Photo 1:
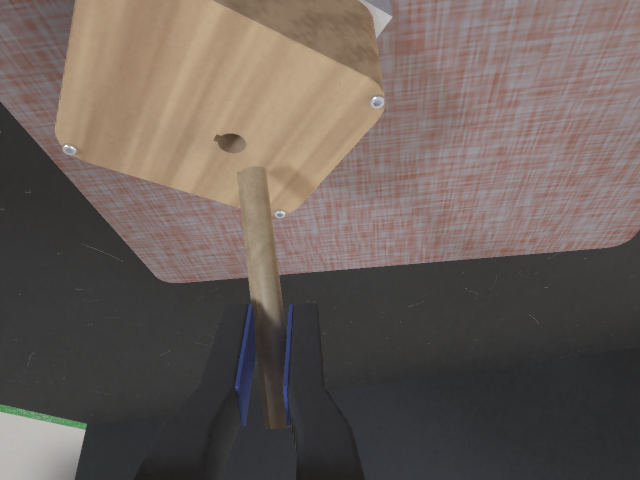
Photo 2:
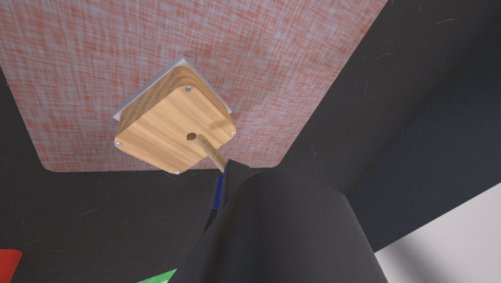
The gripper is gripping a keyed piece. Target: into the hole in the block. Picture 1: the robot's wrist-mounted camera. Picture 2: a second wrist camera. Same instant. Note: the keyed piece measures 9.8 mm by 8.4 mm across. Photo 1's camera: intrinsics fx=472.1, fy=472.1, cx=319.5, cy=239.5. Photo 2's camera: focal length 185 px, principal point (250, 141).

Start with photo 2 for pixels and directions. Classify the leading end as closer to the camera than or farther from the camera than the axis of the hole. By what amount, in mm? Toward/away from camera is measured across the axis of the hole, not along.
Closer, 4.8 mm

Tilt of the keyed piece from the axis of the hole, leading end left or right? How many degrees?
Left, 21 degrees

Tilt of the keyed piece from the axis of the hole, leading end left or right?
Left

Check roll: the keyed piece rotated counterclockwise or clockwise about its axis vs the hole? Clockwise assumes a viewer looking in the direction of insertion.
Counterclockwise

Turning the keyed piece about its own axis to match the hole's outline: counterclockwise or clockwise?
Clockwise

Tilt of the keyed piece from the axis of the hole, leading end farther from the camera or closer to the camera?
Closer
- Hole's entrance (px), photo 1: (232, 143)
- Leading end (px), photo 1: (253, 171)
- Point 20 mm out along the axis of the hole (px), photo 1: (227, 189)
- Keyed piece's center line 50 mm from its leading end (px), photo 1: (271, 319)
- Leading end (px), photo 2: (199, 137)
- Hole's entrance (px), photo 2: (191, 136)
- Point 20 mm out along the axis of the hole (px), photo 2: (194, 150)
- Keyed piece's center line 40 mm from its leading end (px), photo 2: (223, 165)
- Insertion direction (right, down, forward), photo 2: [-0.33, -0.67, 0.66]
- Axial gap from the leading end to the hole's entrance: 9.1 mm
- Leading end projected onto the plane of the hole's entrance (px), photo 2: (198, 131)
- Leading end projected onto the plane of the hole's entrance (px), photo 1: (254, 151)
